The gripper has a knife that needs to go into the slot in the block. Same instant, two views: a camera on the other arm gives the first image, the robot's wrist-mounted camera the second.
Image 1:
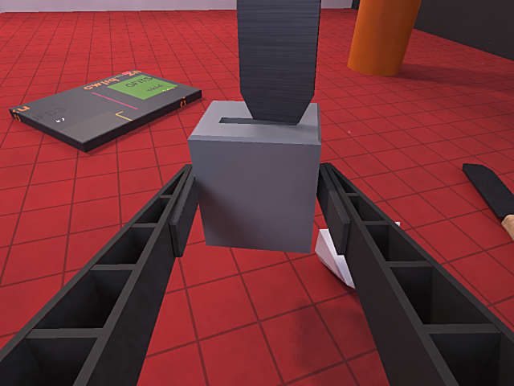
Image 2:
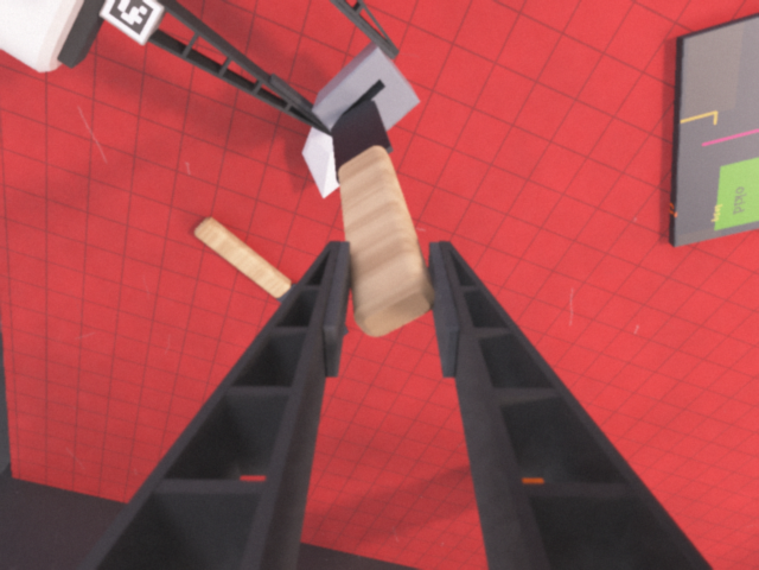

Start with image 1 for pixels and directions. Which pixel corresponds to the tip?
(275, 121)
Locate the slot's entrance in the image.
(258, 121)
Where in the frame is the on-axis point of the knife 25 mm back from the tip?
(277, 26)
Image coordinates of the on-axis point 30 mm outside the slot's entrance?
(254, 6)
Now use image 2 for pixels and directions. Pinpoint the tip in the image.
(352, 110)
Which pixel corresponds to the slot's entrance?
(361, 102)
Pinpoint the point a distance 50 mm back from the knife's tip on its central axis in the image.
(361, 154)
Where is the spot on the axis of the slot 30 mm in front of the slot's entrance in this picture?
(362, 118)
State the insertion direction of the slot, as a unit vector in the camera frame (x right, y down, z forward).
[-0.04, -0.52, 0.85]
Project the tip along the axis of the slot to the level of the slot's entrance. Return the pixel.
(352, 110)
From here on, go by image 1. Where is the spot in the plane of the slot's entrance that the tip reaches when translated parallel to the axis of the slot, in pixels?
(275, 122)
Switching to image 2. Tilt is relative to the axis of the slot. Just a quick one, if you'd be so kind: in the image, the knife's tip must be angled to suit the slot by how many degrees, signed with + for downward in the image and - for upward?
+4°
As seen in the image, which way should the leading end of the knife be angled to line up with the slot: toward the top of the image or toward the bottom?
bottom
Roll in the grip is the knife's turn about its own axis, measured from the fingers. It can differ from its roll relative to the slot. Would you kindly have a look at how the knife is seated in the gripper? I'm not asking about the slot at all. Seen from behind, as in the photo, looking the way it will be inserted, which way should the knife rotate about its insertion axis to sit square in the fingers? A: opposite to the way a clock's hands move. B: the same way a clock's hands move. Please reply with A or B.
B
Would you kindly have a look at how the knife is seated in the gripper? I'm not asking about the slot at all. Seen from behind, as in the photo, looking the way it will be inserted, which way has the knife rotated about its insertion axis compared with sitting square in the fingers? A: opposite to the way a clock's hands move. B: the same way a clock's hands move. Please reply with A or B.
A
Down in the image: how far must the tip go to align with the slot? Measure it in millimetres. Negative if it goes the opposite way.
-3
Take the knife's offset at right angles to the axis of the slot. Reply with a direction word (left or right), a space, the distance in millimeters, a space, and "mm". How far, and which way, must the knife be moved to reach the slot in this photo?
right 4 mm
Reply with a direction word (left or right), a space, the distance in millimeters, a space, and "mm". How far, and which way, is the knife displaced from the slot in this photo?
left 4 mm
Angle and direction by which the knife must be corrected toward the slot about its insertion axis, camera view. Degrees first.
9° counterclockwise
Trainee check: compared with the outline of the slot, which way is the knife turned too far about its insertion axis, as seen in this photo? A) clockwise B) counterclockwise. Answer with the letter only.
A
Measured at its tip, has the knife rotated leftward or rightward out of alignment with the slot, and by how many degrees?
Leftward, 4°
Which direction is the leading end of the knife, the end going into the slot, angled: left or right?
left
